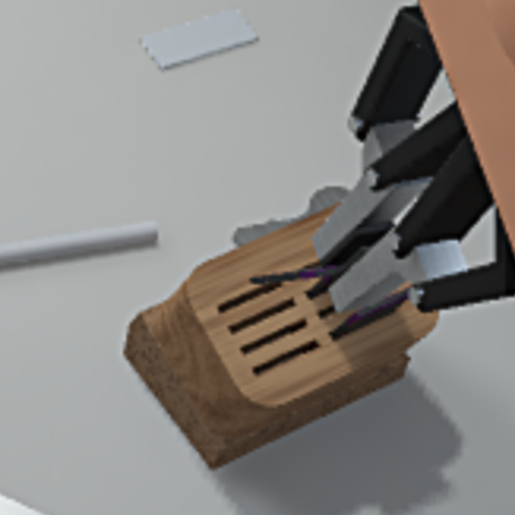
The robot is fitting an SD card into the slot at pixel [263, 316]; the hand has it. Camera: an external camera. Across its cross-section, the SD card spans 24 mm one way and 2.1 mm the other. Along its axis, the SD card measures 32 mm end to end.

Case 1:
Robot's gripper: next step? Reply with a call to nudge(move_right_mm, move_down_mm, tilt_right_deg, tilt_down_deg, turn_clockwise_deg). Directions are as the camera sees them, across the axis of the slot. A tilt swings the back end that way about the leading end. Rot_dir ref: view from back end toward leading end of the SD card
nudge(9.0, -3.6, -12, -17, -13)
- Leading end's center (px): x=285, y=275
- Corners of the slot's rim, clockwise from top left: x=228, y=327, x=293, y=297, x=297, y=305, x=232, y=334
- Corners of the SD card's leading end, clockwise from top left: x=249, y=277, x=319, y=266, x=320, y=273, x=250, y=285
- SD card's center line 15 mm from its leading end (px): x=315, y=272
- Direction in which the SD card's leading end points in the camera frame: [-0.39, 0.06, 0.92]
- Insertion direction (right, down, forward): [-0.19, 0.36, 0.91]
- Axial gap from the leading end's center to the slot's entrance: 4.1 cm
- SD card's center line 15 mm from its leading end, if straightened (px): x=304, y=255
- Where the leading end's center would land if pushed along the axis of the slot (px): x=235, y=325
